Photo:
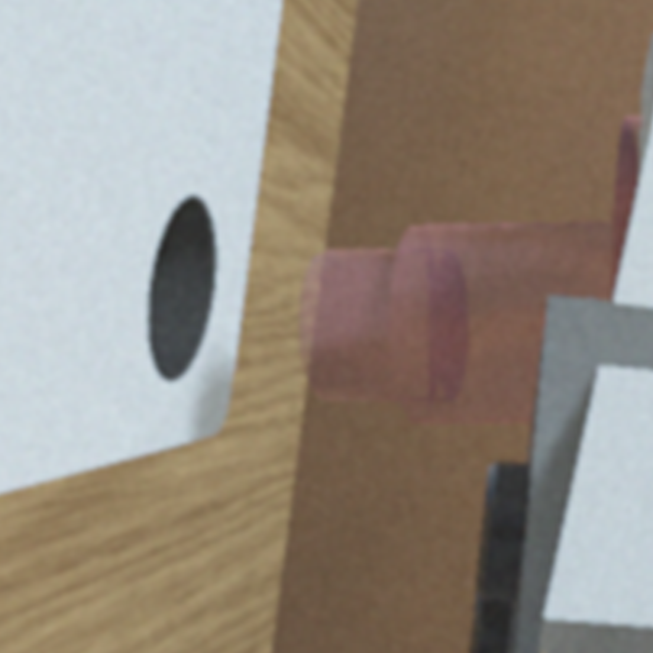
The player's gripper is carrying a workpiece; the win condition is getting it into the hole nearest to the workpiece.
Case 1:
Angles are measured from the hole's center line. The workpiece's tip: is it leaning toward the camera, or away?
away
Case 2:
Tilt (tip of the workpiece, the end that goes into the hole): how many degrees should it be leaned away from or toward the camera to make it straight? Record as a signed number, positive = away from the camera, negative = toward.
-6°
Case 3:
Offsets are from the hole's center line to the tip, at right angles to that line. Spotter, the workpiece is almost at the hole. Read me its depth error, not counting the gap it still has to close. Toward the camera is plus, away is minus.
-4.0 mm
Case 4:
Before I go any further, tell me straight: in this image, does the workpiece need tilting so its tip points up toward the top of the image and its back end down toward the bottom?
Yes
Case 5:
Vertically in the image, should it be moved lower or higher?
Higher
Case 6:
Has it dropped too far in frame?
Yes
